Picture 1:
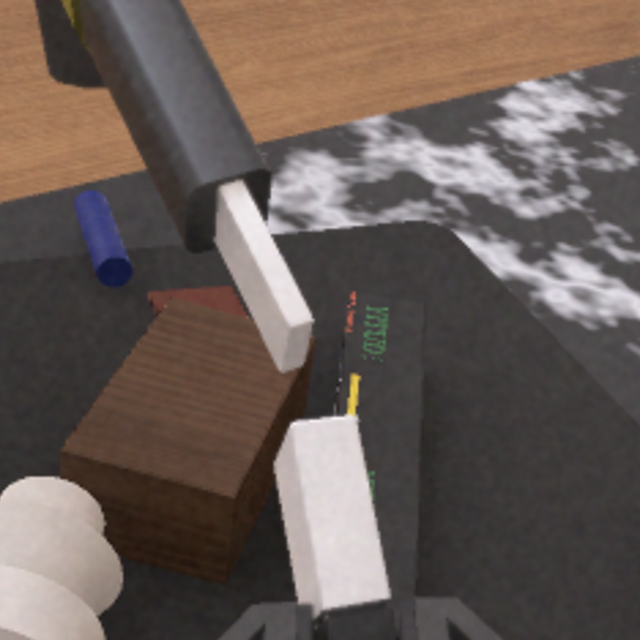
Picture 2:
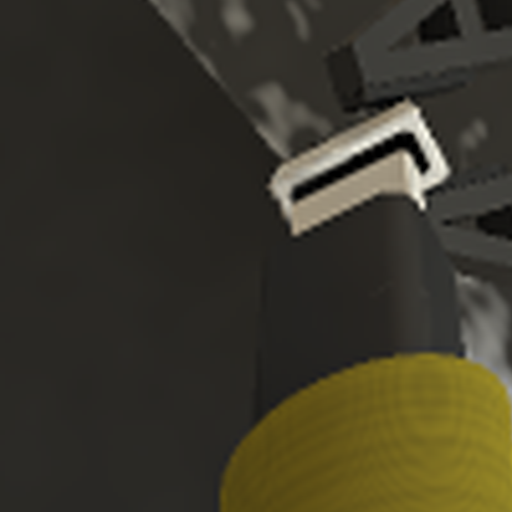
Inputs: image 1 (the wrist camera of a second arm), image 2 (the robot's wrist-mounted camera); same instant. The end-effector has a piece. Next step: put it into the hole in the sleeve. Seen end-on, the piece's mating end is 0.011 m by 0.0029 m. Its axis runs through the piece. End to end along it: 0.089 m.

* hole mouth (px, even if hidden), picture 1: x=312, y=439
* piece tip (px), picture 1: x=296, y=347
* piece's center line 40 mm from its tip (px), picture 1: x=151, y=61
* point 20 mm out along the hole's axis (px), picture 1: x=280, y=266
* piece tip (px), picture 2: x=356, y=189
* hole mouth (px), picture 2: x=359, y=180
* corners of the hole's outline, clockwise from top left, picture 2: x=292, y=192, x=408, y=131, x=427, y=168, x=311, y=228
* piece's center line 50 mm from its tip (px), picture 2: x=366, y=462
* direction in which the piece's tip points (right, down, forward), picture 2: [-0.10, -0.46, 0.88]
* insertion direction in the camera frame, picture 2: [-0.10, -0.20, 0.97]
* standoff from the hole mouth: 10.6 mm
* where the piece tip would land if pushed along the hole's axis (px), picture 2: x=356, y=179
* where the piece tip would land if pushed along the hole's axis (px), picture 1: x=313, y=439
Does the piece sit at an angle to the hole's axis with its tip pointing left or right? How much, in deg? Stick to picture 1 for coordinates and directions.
right, 15°
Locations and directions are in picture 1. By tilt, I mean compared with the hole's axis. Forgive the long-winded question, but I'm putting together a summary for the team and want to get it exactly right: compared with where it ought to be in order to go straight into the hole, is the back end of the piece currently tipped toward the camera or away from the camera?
Away
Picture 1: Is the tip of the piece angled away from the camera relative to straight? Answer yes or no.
no
